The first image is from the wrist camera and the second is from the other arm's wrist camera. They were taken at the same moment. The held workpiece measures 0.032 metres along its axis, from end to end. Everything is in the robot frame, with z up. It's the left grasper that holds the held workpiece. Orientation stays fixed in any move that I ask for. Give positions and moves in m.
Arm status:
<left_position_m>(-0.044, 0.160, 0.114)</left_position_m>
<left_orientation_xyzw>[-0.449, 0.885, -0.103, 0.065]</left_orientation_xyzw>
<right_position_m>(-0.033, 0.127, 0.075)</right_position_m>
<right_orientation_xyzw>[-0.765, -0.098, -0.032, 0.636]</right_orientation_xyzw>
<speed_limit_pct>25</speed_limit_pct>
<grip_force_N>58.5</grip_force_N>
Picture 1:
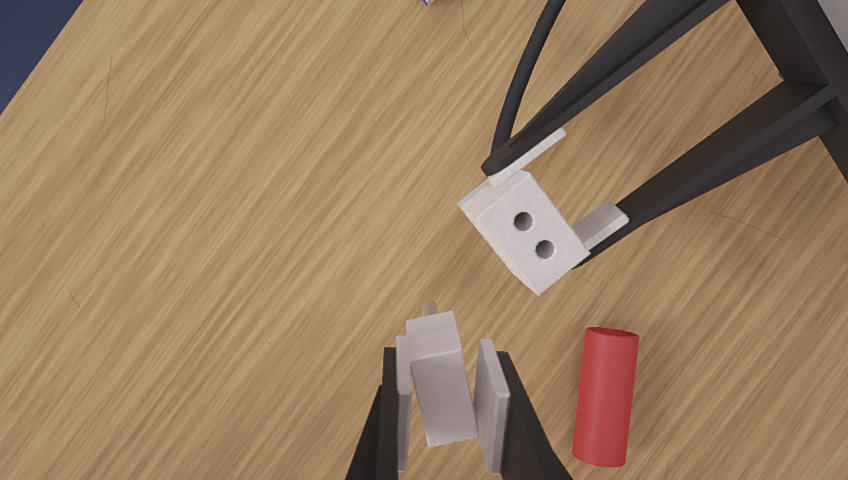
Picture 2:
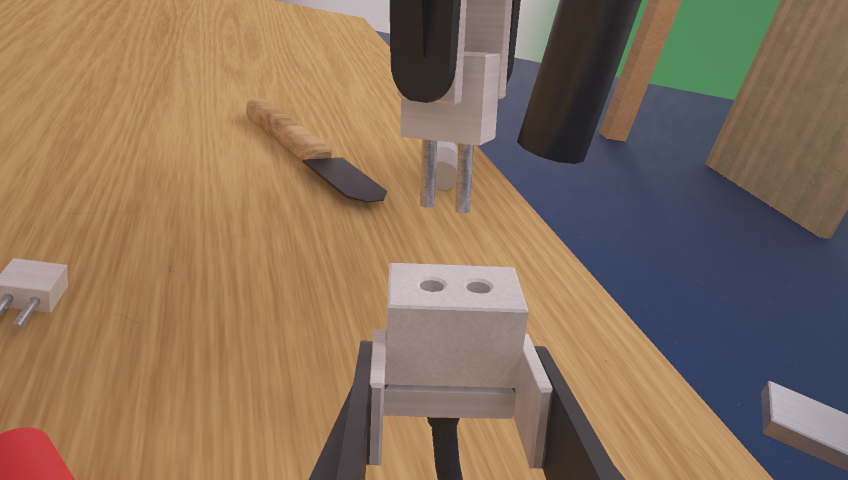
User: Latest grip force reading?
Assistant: 58.5 N

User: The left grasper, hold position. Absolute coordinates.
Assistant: (-0.044, 0.160, 0.114)
